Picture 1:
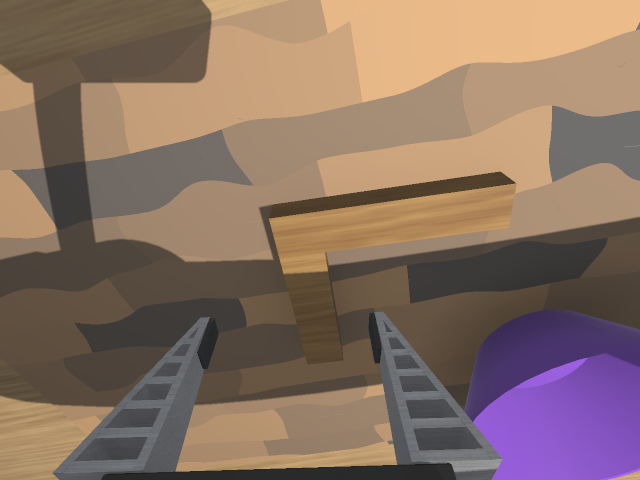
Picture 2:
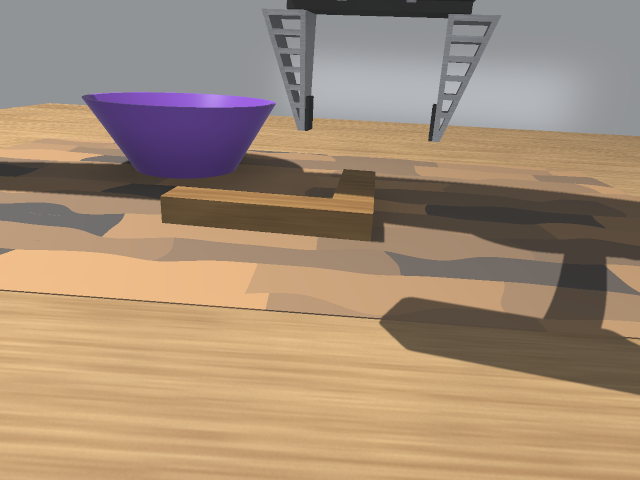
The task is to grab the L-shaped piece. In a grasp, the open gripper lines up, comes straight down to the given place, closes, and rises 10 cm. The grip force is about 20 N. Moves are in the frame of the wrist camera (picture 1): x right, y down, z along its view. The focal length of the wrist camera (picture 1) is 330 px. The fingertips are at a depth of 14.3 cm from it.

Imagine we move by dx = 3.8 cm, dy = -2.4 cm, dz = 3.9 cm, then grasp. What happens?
A finger hits the L-shaped piece on the way in.
